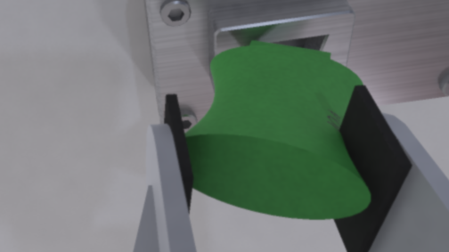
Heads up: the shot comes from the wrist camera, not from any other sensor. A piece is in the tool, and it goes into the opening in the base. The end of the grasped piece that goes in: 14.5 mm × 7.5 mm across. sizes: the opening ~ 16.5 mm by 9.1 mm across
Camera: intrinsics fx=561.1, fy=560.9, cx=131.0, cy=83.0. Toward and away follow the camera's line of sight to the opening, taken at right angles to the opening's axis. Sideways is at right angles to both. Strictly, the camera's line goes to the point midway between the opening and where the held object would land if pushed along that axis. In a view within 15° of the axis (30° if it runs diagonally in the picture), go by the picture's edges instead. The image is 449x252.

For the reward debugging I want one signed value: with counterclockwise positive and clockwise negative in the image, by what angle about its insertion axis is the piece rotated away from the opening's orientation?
-7°
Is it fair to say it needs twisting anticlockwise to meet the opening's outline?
Yes
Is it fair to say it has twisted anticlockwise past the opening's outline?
No
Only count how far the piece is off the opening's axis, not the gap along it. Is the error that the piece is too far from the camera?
No
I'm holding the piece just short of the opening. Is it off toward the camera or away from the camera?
It's off toward the camera.
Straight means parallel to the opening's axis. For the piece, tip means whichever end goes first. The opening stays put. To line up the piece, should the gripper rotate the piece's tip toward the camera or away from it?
Rotate the tip 24° toward the camera.
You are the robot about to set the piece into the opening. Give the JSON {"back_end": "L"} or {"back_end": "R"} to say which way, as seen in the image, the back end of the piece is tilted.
{"back_end": "L"}
